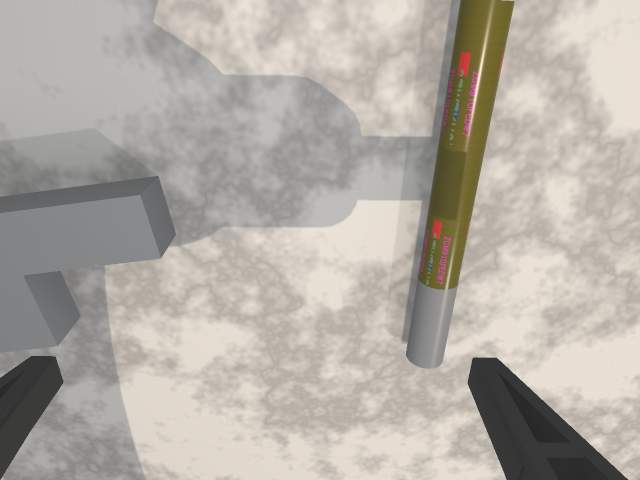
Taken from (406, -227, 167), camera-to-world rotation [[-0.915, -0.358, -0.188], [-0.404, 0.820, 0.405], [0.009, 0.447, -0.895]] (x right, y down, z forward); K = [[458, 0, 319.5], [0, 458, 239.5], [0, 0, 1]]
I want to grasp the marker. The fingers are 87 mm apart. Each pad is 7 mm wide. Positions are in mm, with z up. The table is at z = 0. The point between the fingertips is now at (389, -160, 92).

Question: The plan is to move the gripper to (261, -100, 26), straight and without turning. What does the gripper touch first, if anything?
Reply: Nothing

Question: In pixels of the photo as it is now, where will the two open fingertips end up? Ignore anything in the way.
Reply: (403, 447) and (596, 447)

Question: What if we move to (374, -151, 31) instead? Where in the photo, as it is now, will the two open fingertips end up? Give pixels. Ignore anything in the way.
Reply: (187, 278) and (439, 279)
